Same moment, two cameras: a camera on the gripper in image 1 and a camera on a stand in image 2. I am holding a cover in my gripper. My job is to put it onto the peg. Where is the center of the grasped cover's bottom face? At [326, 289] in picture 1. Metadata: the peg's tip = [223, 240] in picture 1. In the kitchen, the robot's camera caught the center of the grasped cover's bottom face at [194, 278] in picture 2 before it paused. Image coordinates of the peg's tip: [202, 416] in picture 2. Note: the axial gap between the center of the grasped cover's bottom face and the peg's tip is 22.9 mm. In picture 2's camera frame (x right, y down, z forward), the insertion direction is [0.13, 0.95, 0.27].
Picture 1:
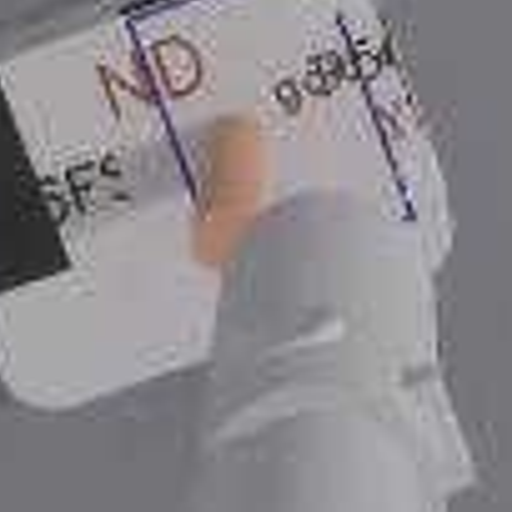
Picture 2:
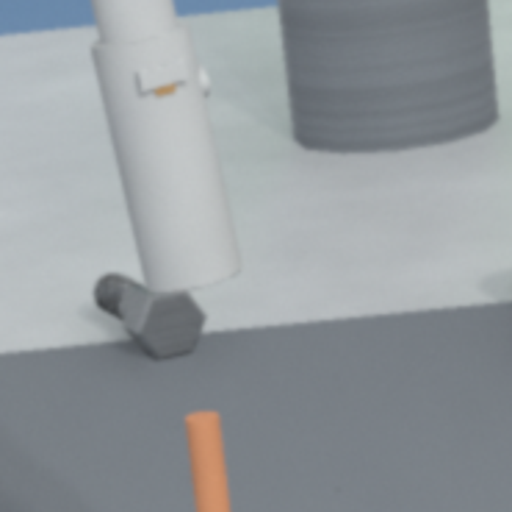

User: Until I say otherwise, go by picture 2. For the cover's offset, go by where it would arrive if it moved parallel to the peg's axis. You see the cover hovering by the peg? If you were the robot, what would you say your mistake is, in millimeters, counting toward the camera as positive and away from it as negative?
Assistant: +8 mm
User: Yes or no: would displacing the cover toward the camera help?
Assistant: No
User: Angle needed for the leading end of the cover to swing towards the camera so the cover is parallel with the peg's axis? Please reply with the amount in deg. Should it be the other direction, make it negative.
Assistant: -1
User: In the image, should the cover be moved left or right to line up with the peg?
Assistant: Left
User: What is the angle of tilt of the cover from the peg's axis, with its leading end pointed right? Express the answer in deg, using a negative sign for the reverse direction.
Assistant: +6
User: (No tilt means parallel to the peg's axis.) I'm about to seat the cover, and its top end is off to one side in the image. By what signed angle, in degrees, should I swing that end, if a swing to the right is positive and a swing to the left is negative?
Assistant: 6°
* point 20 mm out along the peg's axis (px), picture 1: [215, 305]
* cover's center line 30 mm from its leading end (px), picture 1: [321, 464]
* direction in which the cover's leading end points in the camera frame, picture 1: [0.05, -0.31, 0.95]
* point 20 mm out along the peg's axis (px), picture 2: [186, 285]
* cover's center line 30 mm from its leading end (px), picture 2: [148, 73]
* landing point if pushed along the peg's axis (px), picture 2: [212, 431]
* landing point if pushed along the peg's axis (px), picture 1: [324, 215]
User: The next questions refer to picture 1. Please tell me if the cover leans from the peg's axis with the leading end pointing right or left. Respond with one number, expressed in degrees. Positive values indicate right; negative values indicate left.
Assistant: +1
